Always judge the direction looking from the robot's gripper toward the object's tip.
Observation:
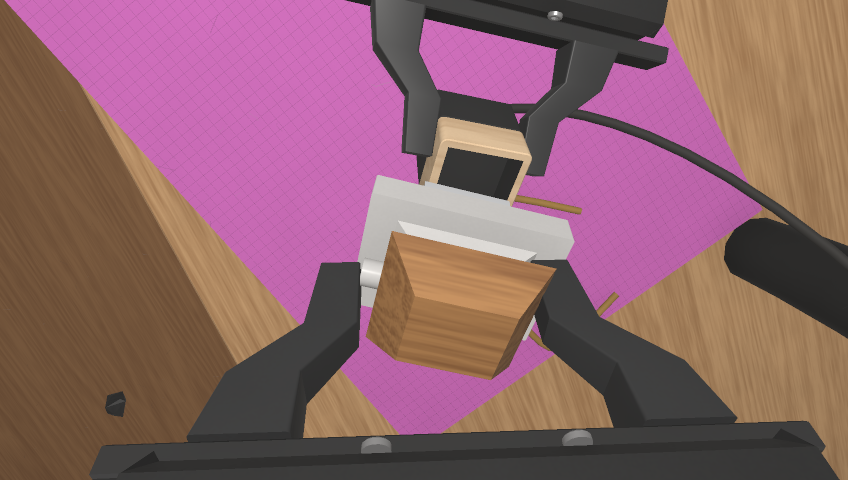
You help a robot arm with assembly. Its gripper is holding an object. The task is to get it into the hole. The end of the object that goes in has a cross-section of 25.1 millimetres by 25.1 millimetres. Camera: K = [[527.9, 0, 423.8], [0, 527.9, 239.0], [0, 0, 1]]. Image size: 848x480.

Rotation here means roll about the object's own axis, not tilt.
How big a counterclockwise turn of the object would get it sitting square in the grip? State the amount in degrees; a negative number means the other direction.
12
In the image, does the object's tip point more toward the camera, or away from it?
away
